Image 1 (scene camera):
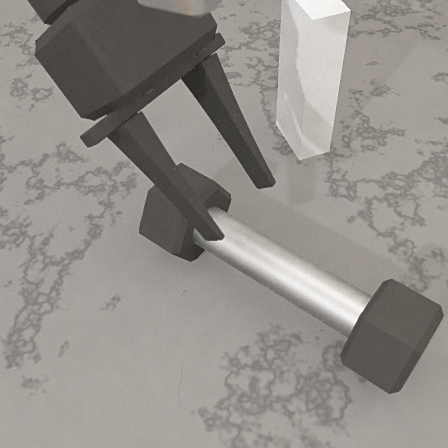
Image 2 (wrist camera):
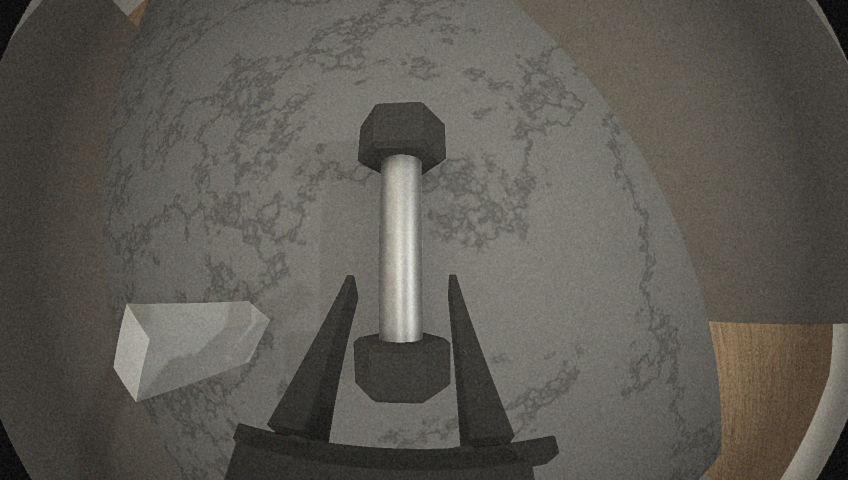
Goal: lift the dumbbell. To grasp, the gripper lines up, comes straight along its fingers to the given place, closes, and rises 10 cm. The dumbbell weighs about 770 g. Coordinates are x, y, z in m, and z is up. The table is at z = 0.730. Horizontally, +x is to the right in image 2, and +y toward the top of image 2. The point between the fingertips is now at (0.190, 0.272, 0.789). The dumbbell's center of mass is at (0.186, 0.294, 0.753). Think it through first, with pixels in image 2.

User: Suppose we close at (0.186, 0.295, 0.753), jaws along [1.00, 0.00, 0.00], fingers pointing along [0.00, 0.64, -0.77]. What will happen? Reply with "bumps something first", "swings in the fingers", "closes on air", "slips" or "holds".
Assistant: Open fingertips: (365, 244) and (435, 244)
Their height above the table: 0.023 m
Way in: clear.
The fingers overlap it by 0.022 m from their tips.
Width at the pads: 0.023 m
Once gripped, the pads press on it head-on.
Weight: about 770 g
Center of mass: (400, 247)
The pads can hold that.
Answer: holds
